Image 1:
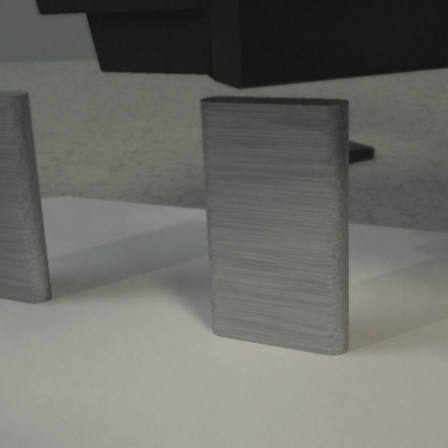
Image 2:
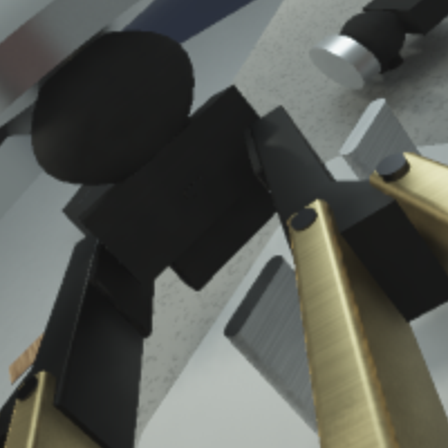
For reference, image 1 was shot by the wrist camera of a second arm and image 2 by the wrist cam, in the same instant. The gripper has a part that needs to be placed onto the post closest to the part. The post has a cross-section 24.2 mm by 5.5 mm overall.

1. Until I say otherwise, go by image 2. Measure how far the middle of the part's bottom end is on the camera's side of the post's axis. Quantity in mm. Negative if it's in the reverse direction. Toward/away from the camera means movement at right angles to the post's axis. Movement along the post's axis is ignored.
-10.9
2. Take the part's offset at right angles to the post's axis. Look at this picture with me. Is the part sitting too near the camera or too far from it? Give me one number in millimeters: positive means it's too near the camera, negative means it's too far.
-10.9 mm
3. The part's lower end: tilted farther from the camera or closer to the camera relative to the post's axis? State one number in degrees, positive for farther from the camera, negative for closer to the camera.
-11
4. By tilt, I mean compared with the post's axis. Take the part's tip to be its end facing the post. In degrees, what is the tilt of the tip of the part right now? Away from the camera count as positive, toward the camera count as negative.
-11°
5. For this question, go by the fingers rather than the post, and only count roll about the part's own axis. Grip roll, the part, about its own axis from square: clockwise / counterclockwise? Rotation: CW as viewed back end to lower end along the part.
counterclockwise
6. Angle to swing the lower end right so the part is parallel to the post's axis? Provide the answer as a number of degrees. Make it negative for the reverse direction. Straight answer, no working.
0
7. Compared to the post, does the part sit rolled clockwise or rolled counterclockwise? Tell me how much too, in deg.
15° clockwise
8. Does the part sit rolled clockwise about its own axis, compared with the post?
yes
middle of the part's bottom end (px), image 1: (195, 60)
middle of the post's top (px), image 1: (271, 100)
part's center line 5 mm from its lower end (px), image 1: (188, 27)
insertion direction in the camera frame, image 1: [0.07, 0.94, 0.32]
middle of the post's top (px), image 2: (254, 294)
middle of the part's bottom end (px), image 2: (235, 244)
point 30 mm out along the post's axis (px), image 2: (176, 205)
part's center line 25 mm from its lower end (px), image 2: (170, 169)
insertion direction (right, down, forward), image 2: [0.61, 0.74, 0.29]
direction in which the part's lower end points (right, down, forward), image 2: [0.65, 0.75, 0.10]
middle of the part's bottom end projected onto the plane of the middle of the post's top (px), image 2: (251, 263)
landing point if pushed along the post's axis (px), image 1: (198, 108)
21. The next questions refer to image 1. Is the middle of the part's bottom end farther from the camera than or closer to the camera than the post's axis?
closer
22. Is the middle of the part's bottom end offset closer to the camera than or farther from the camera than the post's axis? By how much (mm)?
3.4 mm closer
